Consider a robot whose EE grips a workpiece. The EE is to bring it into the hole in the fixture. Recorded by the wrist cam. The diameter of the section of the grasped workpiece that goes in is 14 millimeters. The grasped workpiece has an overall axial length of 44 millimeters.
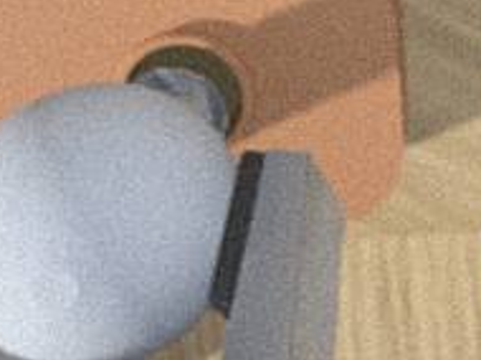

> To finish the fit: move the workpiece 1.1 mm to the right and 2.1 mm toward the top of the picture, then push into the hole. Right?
No. Swing the workpiece's back end 3° toward the bottom of the picture, pivoting on its leading end. Then make that move, and slide it straight in.
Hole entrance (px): (183, 100)
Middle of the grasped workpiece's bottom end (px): (174, 118)
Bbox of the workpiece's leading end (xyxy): [119, 67, 228, 168]
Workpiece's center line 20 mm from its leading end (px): (131, 179)
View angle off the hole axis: 25°
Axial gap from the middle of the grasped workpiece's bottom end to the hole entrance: 0.6 mm
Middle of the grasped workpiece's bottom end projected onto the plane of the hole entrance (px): (175, 116)
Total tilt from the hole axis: 4°
